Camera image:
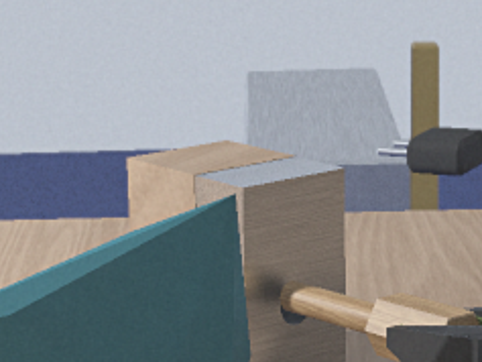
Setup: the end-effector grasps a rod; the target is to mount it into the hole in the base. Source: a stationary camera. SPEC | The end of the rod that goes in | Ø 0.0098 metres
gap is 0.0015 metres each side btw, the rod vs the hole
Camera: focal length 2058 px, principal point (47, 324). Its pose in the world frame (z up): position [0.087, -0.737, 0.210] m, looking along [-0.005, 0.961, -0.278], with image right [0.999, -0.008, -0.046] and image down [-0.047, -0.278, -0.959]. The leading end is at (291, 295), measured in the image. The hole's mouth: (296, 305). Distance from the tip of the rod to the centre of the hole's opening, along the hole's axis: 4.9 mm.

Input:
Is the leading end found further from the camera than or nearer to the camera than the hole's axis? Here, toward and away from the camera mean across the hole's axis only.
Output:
Nearer
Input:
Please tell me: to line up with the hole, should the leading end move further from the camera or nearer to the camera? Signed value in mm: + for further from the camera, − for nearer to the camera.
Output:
7.5
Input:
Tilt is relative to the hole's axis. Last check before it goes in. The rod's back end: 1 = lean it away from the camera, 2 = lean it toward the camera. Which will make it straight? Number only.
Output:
2
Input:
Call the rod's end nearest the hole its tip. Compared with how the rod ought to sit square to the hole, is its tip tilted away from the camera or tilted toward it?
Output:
Toward it
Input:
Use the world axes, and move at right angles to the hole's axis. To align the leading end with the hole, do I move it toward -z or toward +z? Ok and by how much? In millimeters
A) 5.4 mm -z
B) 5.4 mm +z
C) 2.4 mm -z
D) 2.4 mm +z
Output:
A
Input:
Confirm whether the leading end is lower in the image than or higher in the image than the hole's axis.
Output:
Higher
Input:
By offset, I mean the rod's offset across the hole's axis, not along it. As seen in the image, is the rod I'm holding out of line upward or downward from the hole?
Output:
upward
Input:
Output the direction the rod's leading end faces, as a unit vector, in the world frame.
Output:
[-0.57, 0.82, 0.00]
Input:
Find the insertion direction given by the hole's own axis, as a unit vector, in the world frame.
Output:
[-0.53, 0.85, 0.00]
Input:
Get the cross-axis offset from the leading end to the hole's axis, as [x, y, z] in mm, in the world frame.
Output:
[4.9, 3.1, -5.4]
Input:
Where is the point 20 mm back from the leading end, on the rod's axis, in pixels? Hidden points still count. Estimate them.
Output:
(334, 308)
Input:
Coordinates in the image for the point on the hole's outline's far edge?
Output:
(310, 310)
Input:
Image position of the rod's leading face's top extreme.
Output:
(296, 281)
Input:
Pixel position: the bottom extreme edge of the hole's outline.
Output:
(290, 324)
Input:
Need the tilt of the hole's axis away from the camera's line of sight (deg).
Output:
42
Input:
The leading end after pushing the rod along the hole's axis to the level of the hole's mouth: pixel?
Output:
(281, 292)
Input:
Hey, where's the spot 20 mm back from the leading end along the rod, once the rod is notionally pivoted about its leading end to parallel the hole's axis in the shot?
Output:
(332, 308)
